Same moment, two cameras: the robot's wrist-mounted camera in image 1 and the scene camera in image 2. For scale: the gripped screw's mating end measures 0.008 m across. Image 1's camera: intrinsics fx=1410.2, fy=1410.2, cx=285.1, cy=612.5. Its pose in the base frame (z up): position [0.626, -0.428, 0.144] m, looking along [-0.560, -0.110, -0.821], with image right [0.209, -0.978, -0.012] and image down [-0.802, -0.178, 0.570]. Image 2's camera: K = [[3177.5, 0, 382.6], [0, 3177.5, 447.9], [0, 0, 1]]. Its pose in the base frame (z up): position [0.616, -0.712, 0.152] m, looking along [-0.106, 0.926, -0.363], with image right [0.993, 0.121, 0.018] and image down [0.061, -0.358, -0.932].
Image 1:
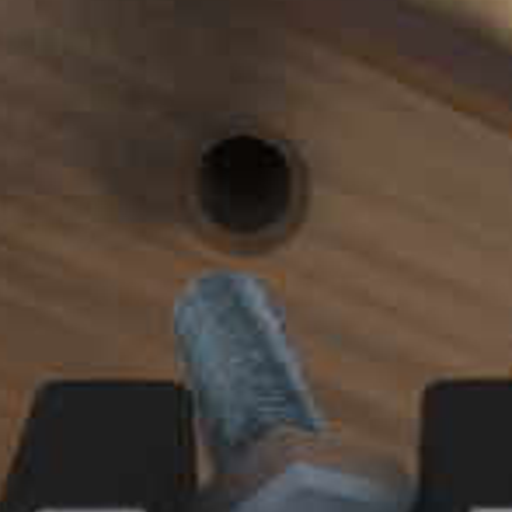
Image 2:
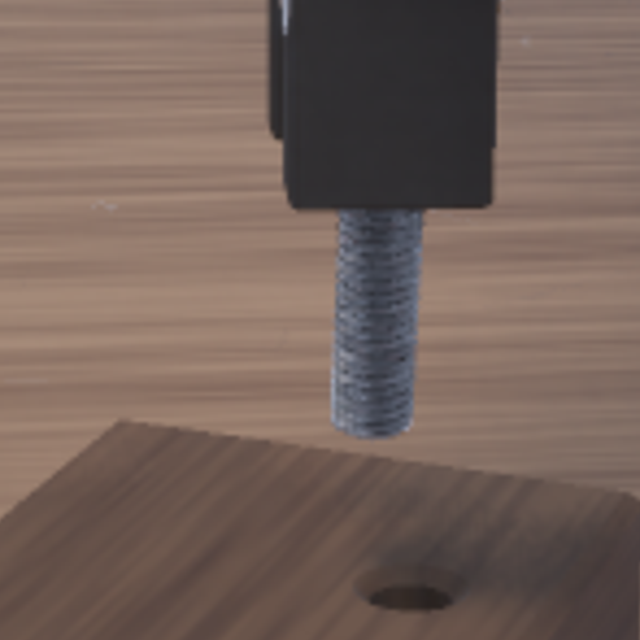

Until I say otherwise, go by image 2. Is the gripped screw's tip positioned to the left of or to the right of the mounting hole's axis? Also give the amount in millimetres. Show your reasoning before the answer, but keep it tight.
Tip at (371, 420), mounting hole at (411, 587)
Gap along the axis ≈ 17.0 mm
Pushed straight in, it lands at (368, 583)
Its miss has a component of 43.0 px left
Scale that way ≈ 10.29 px/mm
Offset = 43.0 / 10.29 = 4.2 mm
Answer: 4.2 mm left
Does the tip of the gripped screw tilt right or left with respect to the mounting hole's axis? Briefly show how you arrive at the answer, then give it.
Tip at (371, 420)
20 mm back along its center line: (380, 235)
If it were straight, that would be at (375, 219)
The difference has a component of 5.7 px right
At about 10.81 px/mm, that's 5.7 / 10.81 = 0.5 mm
Its rear end leans asin(0.5 / 20) = 1° that way, so its tip points left
Answer: left
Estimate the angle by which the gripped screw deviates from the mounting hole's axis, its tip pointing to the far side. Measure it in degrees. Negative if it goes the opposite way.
11
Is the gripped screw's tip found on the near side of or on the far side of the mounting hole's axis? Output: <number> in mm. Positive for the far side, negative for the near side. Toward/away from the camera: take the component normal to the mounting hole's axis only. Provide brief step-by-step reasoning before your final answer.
Image 2: tip at (371, 420), mounting hole at (411, 587)
Image 1: tip at (222, 318), mounting hole at (243, 191)
Let g be the gap along the axis, d the offset away from image 2's camera, and s the offset to the right in image 2
s ≈ -4.2 mm
In image 2 it looks 15.8 mm out along the axis: 0.92 g + 0.4 d = 15.8
In image 1 it looks -0.5 mm across the axis (right is positive): -1.0 d - 0.03 s = -0.5
Solving: g = 16.9 mm, d = 0.6 mm
Answer: 0.6
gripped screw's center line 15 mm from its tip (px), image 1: (253, 404)
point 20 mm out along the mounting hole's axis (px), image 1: (233, 281)
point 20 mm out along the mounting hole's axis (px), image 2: (415, 394)
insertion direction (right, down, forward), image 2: [-0.02, 0.93, 0.36]
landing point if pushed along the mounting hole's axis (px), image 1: (232, 238)
